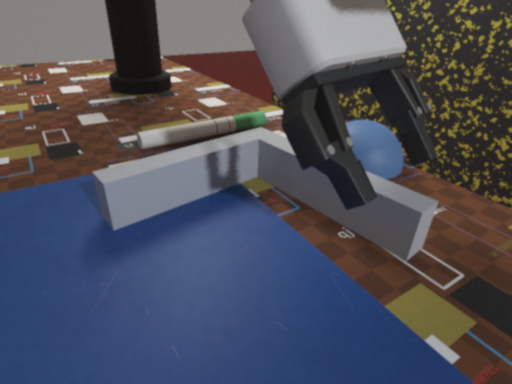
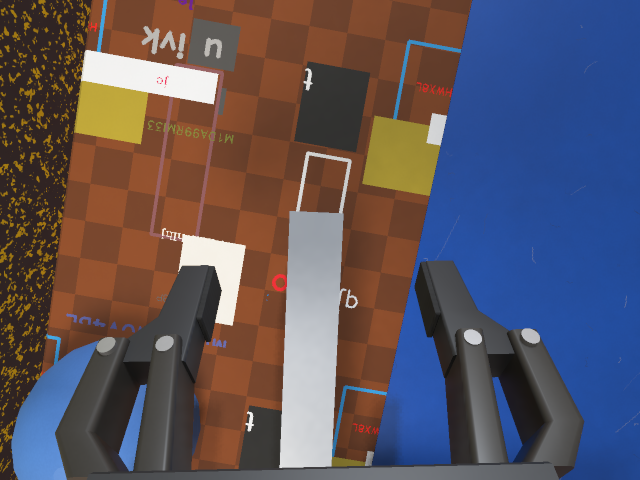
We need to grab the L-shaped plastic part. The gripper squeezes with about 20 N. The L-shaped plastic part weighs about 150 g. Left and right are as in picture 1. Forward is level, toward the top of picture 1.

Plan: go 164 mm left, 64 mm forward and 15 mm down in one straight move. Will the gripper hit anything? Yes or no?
Yes
